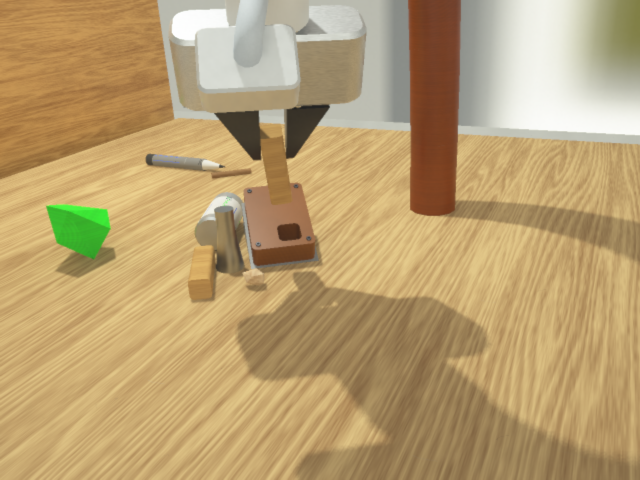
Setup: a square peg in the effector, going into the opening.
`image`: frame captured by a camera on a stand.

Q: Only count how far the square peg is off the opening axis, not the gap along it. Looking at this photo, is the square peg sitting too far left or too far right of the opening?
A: It's sitting too far left.
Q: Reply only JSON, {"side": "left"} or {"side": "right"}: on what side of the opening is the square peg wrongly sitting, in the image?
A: {"side": "left"}
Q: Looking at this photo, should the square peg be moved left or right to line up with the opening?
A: It should be moved right.
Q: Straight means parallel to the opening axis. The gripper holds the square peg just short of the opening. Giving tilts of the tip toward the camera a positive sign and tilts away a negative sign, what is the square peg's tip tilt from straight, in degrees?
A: +2°
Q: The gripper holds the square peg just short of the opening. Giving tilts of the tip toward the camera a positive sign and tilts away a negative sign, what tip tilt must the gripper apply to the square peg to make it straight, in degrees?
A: -2°
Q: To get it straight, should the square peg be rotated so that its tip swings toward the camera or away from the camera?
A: Away from the camera
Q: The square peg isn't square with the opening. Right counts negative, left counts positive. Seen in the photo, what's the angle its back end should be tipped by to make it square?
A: -6°
